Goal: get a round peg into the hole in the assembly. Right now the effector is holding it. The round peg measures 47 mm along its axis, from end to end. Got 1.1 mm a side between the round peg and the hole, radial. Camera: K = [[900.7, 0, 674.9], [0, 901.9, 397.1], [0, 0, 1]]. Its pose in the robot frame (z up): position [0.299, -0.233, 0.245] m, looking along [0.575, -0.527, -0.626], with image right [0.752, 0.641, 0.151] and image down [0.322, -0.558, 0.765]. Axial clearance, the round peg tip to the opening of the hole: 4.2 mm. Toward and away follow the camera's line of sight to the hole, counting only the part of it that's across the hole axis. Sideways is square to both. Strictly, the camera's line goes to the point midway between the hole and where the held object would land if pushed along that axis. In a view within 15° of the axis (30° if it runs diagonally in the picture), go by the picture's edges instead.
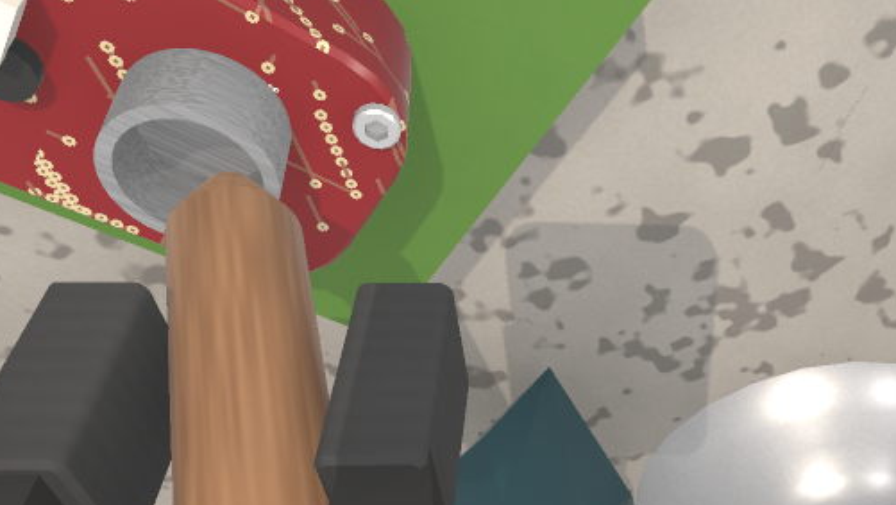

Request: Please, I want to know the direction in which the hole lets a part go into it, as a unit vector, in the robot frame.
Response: [0.00, 0.00, -1.00]
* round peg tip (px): [231, 190]
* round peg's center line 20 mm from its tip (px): [245, 333]
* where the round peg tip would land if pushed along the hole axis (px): [237, 165]

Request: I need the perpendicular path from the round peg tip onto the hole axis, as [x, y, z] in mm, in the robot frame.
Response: [-3.2, -4.2, 0.0]

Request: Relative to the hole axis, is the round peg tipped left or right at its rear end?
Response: right

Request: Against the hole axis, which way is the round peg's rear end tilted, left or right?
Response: right
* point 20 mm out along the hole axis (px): [148, 315]
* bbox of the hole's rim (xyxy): [112, 118, 264, 231]

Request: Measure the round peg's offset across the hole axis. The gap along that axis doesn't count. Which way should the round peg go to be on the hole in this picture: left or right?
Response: left

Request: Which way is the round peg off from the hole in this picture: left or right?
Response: right

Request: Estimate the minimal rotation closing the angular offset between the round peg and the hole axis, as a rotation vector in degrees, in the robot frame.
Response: [5, -10, 0]
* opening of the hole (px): [190, 178]

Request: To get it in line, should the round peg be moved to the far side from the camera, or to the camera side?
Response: To the far side from the camera, 3.7 mm.

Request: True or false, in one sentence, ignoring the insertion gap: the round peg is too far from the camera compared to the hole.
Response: False, it is not too far from the camera.
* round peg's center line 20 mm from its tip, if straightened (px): [194, 334]

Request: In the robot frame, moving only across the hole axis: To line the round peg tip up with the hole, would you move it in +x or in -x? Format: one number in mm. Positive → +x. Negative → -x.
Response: -3.2
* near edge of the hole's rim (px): [203, 125]
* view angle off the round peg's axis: 37.9°

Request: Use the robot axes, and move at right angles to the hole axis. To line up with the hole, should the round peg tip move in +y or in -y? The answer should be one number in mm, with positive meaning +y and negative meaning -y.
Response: -4.2
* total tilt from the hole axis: 11.4°
